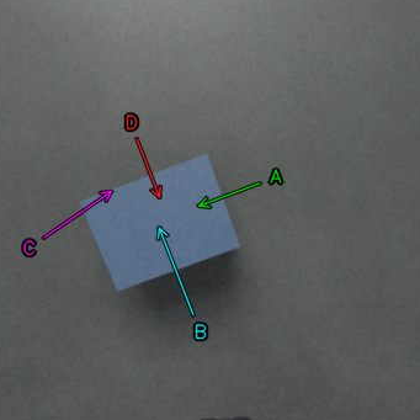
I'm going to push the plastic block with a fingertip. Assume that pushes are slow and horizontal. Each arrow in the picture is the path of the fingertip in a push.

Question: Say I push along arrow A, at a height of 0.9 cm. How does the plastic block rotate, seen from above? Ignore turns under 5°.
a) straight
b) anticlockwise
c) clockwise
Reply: a
